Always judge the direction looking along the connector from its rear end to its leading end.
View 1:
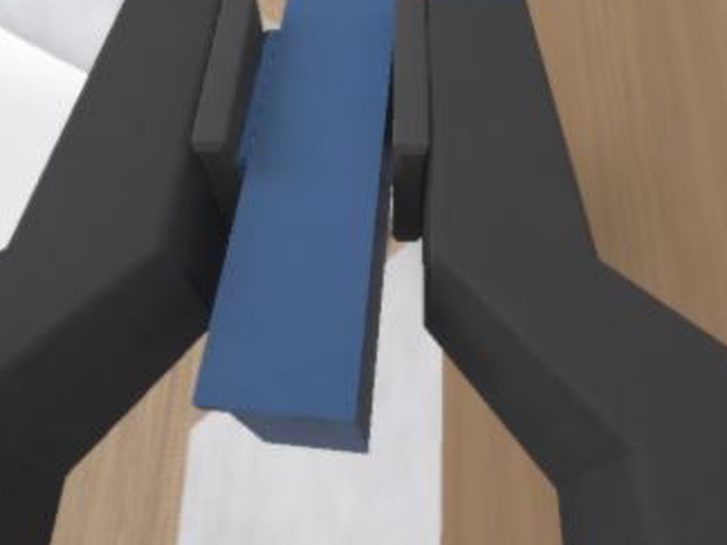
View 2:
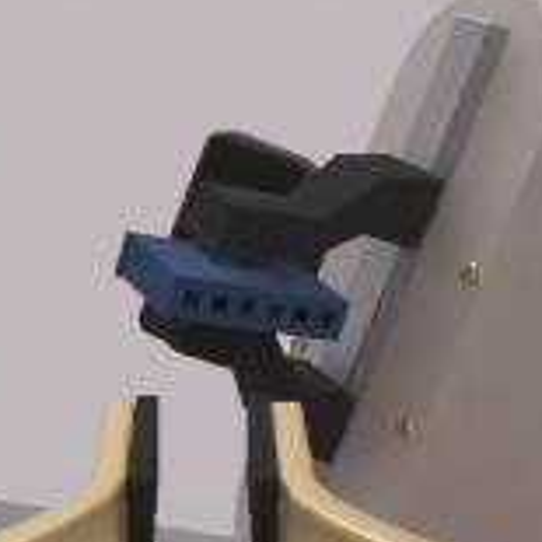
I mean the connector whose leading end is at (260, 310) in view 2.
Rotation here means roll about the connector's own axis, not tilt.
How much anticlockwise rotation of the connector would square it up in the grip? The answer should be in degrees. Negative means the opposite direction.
+4
